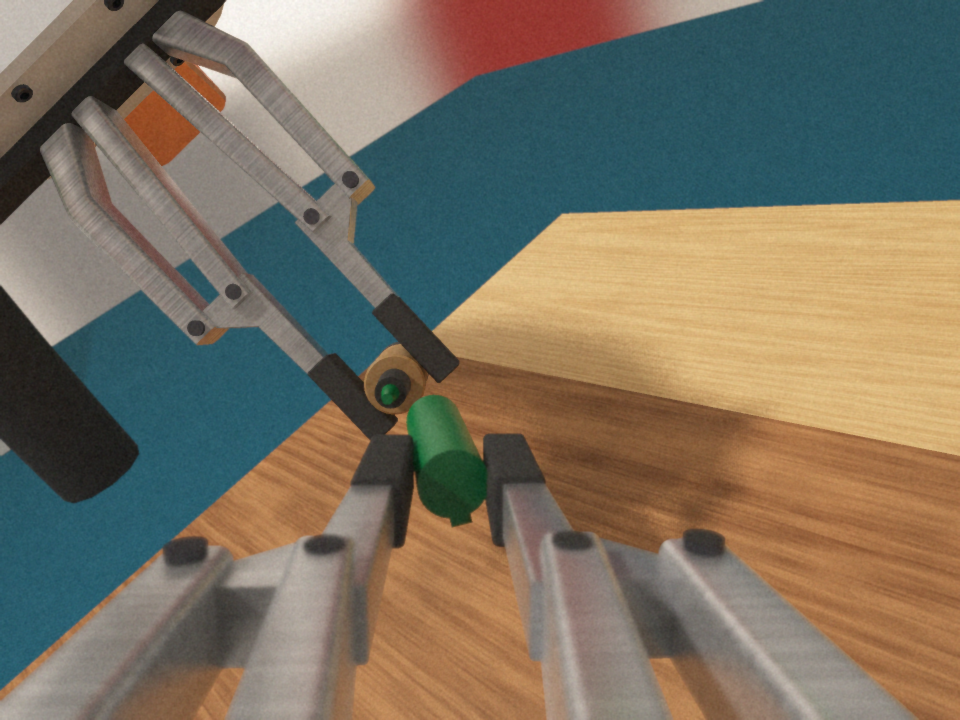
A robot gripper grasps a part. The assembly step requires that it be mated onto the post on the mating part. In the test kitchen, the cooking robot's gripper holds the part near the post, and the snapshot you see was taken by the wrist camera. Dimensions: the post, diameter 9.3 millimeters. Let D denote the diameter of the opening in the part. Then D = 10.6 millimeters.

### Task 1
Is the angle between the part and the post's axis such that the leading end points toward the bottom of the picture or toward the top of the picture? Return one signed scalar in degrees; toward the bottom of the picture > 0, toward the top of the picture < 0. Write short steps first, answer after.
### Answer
Leading end at (433, 420)
30 mm back along its center line: (447, 464)
If it were straight, that would be at (430, 454)
The difference has a component of 10.5 px toward the bottom of the picture
At about 5.0 px/mm, that's 10.5 / 5.0 = 2.1 mm
Its rear end leans asin(2.1 / 30) = 4° that way, so its leading end points toward the top of the picture
So: -4
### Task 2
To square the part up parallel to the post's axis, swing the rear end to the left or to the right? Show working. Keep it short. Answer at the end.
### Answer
Leading end at (433, 420)
30 mm back along its center line: (447, 464)
If it were straight, that would be at (430, 454)
The difference has a component of 17.1 px to the right
At about 5.14 px/mm, that's 17.1 / 5.14 = 3.3 mm
Its rear end leans asin(3.3 / 30) = 6° that way, so its leading end points to the left
So: left
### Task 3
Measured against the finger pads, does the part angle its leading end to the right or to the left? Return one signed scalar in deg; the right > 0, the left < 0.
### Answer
-6
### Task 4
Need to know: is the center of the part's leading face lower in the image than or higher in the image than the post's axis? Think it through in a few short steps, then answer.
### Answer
Leading end at (433, 420), post at (387, 399)
Gap along the axis ≈ 5.9 mm
Pushed straight on, it lands at (434, 415)
Its miss has a component of 16.9 px toward the bottom of the picture
Scale that way ≈ 3.94 px/mm
Offset = 16.9 / 3.94 = 4.3 mm
So: lower
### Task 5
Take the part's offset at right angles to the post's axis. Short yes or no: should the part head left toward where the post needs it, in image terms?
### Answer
Yes
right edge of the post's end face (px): (392, 399)
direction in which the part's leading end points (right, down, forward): [-0.15, -0.20, 0.97]
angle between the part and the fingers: 8°
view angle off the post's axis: 12°
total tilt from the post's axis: 8°
